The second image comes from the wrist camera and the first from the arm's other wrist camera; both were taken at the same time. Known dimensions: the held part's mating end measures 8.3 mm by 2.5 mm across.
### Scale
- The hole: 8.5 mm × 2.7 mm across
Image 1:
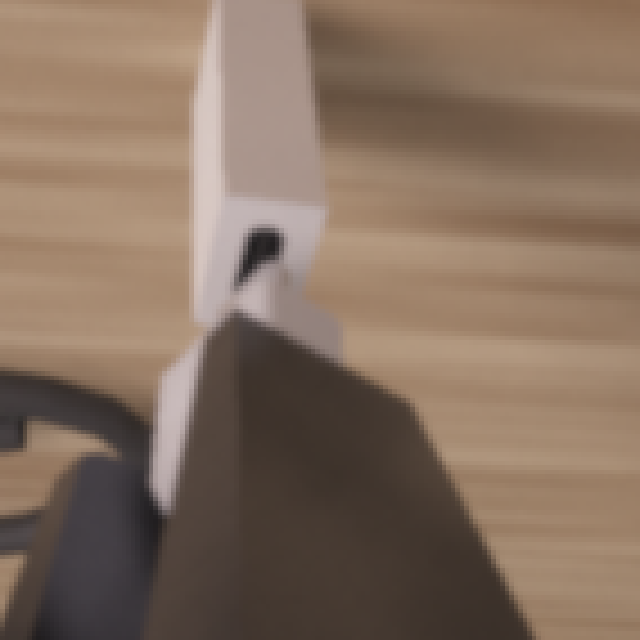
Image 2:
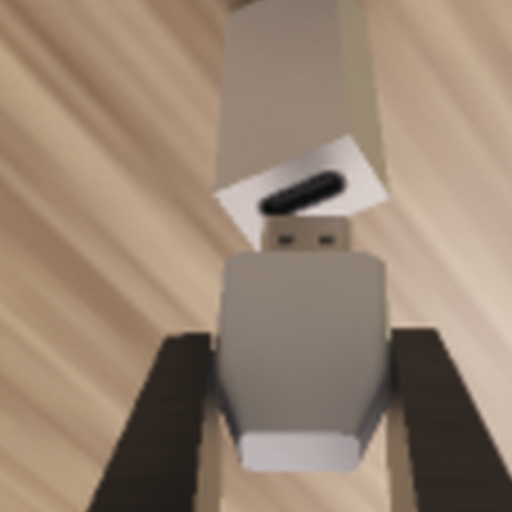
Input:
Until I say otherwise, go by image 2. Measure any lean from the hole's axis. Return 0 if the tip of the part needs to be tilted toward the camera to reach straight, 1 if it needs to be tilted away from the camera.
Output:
1

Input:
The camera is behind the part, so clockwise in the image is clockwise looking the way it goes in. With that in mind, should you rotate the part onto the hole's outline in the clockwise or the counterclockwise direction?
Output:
Rotate it in the counterclockwise direction.

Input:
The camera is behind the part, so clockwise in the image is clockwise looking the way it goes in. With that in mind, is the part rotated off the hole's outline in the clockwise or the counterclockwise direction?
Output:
It's rotated off in the clockwise direction.

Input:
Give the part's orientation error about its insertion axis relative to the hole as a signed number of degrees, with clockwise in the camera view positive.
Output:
27°

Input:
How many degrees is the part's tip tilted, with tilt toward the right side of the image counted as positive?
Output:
3°

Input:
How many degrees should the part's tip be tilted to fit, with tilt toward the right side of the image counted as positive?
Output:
-3°

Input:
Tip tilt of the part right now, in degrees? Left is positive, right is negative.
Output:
-3°
